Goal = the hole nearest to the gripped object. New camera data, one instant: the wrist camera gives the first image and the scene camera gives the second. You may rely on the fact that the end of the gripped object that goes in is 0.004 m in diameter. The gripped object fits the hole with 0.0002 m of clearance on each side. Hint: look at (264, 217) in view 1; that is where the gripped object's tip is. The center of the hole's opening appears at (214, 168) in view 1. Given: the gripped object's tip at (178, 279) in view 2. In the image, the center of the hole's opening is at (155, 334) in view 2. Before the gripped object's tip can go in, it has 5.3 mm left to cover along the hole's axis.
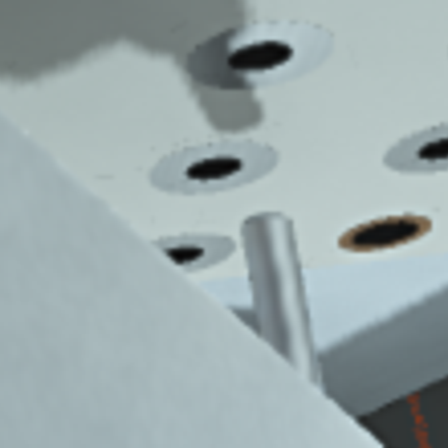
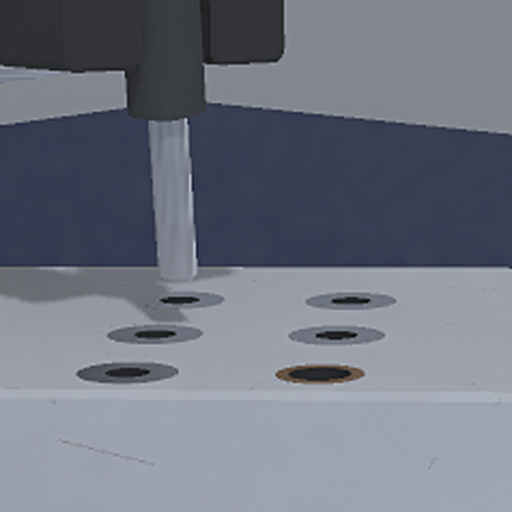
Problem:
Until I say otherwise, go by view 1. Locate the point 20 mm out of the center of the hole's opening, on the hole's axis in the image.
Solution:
(274, 416)

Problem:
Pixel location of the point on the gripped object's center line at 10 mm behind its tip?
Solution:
(288, 347)

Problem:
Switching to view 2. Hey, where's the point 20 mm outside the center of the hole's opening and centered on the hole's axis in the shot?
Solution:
(150, 142)

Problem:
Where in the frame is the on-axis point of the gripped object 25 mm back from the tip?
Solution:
(162, 43)

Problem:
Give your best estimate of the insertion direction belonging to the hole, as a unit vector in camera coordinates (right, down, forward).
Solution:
[0.01, 0.97, 0.23]

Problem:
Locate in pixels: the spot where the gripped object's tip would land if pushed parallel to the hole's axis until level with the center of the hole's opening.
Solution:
(179, 329)

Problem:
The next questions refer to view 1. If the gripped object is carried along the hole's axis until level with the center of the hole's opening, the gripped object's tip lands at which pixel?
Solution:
(248, 150)

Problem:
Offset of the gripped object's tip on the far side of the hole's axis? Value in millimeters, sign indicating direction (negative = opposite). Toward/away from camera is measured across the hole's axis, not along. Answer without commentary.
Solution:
-2.2

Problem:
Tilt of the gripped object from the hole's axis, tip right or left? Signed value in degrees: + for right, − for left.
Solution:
3

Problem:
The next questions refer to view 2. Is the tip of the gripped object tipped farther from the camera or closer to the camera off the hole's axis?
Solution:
farther

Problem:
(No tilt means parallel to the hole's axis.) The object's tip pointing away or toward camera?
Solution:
away
